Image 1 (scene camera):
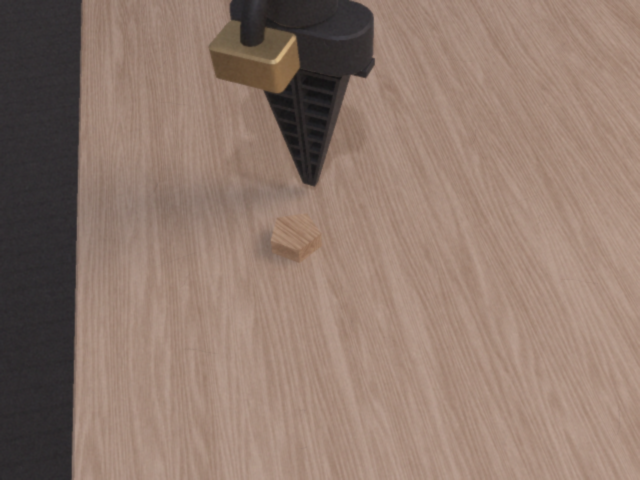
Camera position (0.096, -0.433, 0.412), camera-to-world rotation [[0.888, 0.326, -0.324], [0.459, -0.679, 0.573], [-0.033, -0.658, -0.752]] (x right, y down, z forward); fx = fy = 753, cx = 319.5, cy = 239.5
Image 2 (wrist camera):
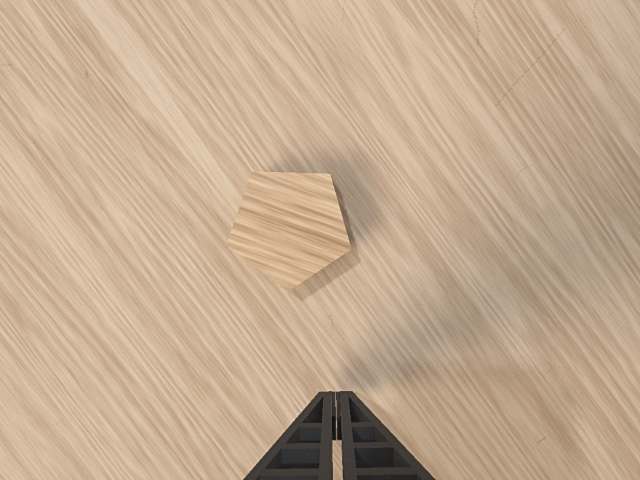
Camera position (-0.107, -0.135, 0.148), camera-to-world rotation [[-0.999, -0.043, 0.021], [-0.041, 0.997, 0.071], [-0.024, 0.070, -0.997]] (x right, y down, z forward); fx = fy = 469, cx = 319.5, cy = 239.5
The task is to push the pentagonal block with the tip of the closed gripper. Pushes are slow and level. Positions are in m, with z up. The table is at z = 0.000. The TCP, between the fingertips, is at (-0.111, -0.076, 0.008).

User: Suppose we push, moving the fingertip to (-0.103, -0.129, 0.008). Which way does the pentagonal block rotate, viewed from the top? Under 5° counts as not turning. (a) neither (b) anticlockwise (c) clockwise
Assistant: b
